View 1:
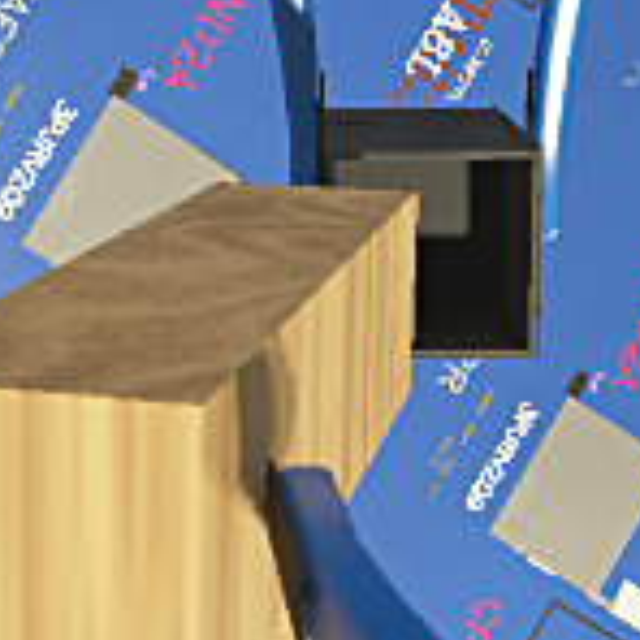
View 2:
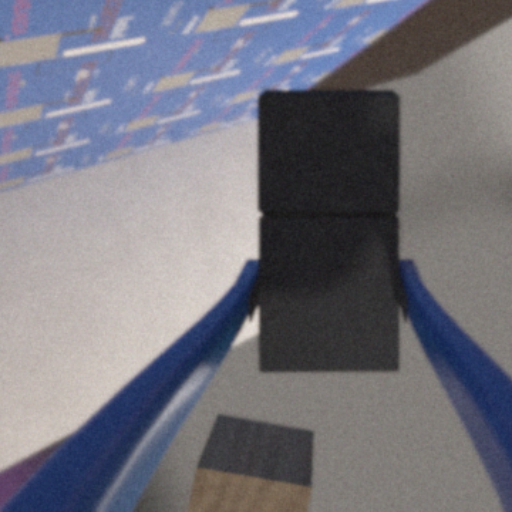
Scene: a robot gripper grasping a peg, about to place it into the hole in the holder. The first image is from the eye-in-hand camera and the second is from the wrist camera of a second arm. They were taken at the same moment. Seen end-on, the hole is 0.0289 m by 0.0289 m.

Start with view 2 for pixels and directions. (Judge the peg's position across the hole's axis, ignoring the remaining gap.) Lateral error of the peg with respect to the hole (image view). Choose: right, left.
Left
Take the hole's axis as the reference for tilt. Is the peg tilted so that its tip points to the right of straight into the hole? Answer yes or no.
yes
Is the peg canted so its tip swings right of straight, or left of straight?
Right
